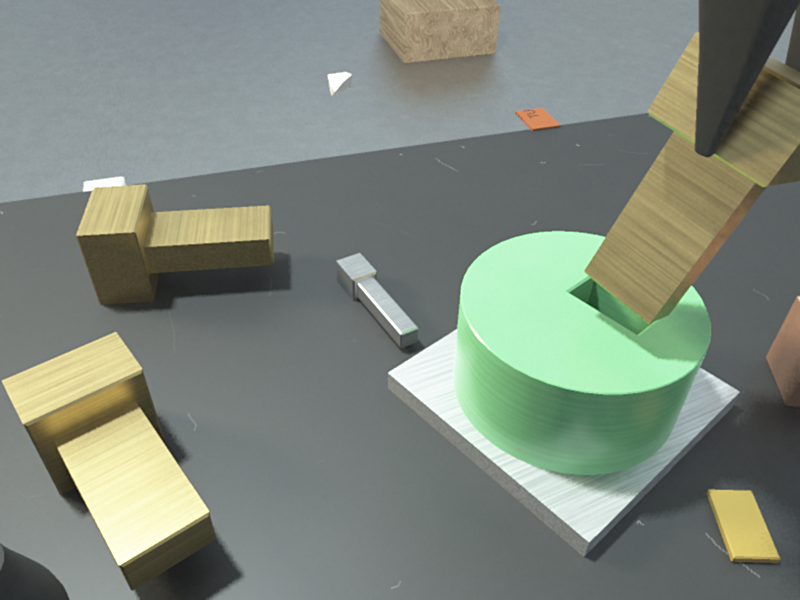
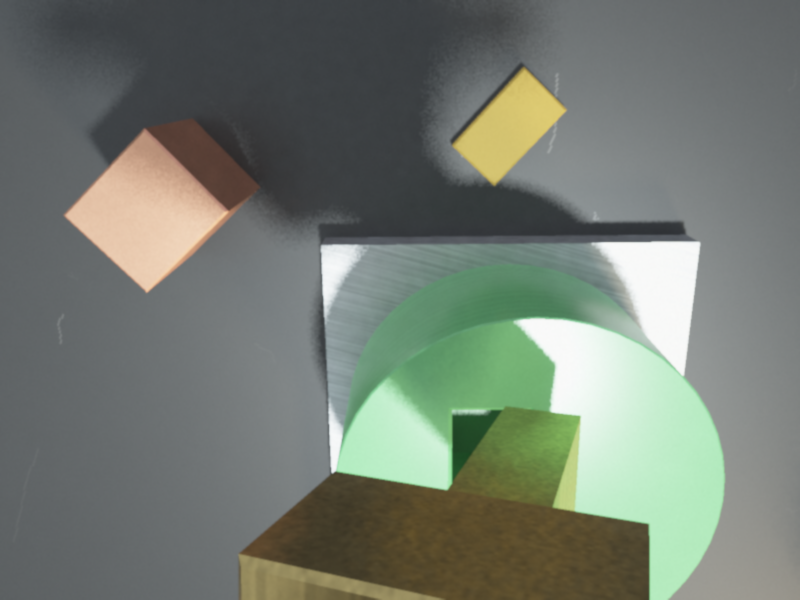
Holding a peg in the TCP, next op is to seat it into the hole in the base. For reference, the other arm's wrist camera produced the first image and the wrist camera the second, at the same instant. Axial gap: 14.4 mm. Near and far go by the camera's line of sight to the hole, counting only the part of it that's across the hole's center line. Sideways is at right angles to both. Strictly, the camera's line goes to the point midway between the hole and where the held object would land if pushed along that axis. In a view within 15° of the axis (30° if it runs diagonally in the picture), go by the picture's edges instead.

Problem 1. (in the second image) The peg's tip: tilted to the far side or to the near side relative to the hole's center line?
Far side

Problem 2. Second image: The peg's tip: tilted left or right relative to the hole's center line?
Right

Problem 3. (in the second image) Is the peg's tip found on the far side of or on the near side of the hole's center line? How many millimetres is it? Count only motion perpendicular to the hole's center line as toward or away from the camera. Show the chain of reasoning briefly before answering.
The second image: tip at [539, 476], hole at [488, 471]
The first image: tip at [624, 294], hole at [615, 301]
Let g be the gap along the axis, d the offset away from the second image's camera, and s the offset to the right in the second image
s ≈ 11.8 mm
In the second image it looks 3.1 mm out along the axis: 0.53 g + 0.84 d - 0.05 s = 3.1
In the first image it looks 3.6 mm out along the axis: 0.79 g + 0.11 d - 0.61 s = 3.6
Solving: g = 14.3 mm, d = -4.6 mm
Final answer: 4.6 mm to the near side

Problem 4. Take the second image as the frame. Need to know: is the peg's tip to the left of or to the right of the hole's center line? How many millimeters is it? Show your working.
Tip at [539, 476], hole at [488, 471]
Gap along the axis ≈ 14.4 mm
Pushed straight in, it lands at [529, 445]
Its miss has a component of 45.8 px right
Scale that way ≈ 3.87 px/mm
Offset = 45.8 / 3.87 = 11.8 mm
Final answer: 11.8 mm right
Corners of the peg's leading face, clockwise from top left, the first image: [585, 273], [604, 268], [664, 315], [647, 323]
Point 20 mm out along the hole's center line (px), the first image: [626, 264]
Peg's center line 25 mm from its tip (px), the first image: [660, 243]
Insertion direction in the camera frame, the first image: [-0.02, 0.76, 0.65]
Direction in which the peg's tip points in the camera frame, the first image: [-0.37, 0.76, 0.54]
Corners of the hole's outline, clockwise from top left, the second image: [452, 411], [529, 411], [523, 528], [450, 528]
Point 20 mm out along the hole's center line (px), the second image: [498, 517]
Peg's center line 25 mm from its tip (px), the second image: [521, 521]
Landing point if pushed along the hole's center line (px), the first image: [616, 321]

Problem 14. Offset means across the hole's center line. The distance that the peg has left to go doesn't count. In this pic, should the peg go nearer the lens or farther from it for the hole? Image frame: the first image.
Farther

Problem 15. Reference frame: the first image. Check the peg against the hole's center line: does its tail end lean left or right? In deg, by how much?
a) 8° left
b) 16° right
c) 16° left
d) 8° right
b

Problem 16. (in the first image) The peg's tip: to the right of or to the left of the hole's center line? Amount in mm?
2.7 mm right
